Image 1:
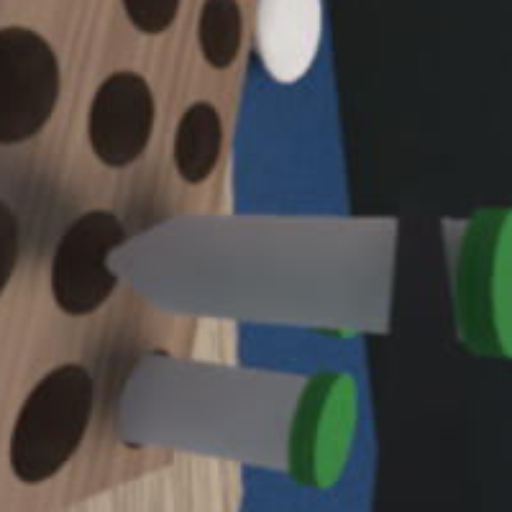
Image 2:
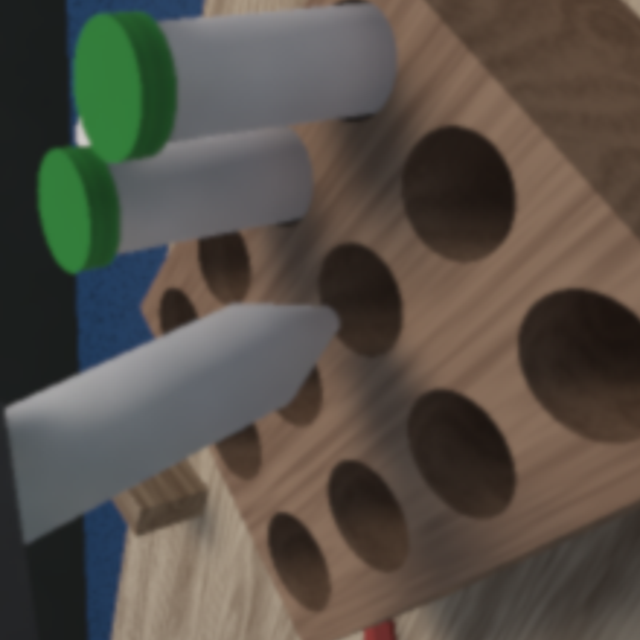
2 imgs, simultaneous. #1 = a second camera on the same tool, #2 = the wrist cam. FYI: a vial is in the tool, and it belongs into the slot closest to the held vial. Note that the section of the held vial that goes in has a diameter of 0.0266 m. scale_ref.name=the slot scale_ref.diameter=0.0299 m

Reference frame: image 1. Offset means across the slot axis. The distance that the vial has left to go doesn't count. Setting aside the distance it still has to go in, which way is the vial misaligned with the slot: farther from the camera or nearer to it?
Nearer
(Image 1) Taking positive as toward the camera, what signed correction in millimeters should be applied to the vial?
-2.6 mm
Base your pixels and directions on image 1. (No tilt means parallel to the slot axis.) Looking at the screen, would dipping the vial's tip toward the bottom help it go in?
No
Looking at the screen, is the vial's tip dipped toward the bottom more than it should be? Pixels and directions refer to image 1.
Yes
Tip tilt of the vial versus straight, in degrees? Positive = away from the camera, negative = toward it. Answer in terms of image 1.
+10°
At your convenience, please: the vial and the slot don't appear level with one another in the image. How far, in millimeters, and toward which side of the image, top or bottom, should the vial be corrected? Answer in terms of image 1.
Toward the bottom, 1.5 mm
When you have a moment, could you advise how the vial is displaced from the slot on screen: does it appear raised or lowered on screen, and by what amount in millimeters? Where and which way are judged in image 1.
Raised, 1.5 mm
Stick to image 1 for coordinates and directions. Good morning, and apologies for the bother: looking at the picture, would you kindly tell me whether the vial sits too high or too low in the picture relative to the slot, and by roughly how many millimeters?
Too high, by 1.5 mm
